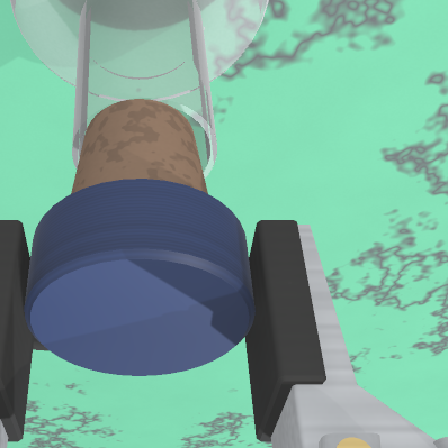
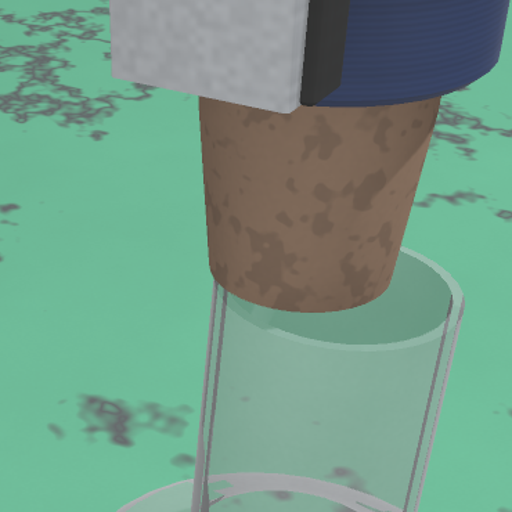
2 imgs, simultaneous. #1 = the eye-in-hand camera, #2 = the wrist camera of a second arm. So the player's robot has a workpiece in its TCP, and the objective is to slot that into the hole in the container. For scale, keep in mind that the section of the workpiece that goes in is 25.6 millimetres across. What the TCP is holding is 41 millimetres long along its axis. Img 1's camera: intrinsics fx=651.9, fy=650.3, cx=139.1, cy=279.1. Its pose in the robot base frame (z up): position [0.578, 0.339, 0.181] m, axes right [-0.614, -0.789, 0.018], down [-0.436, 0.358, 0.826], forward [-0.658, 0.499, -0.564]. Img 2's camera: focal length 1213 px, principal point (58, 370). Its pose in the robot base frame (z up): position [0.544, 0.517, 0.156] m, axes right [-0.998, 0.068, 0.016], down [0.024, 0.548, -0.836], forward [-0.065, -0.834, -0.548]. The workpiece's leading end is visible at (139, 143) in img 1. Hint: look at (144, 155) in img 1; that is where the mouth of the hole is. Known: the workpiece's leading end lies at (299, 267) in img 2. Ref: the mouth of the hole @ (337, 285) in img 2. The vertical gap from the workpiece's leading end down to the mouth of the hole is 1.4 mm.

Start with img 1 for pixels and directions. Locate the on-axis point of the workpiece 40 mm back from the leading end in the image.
(139, 317)
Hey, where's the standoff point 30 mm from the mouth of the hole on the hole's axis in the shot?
(148, 278)
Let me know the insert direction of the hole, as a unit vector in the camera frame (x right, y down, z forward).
[-0.02, -0.83, 0.56]
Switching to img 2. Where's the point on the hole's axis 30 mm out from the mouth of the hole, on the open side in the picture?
(378, 33)
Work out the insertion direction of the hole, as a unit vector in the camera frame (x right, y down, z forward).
[-0.02, 0.84, 0.55]
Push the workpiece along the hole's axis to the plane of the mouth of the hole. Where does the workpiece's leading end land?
(297, 277)
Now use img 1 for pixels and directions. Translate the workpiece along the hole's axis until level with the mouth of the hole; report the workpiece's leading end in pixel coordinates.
(139, 138)
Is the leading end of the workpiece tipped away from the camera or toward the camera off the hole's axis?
away
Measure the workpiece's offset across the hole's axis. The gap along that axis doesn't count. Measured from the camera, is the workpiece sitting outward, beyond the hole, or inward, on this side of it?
Inward
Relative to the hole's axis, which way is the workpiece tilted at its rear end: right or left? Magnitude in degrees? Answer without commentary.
left, 1°
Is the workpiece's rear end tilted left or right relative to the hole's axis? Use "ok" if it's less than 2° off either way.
ok
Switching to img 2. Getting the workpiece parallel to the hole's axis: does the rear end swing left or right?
right
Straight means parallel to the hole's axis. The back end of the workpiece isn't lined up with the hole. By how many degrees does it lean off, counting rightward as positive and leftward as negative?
-2°
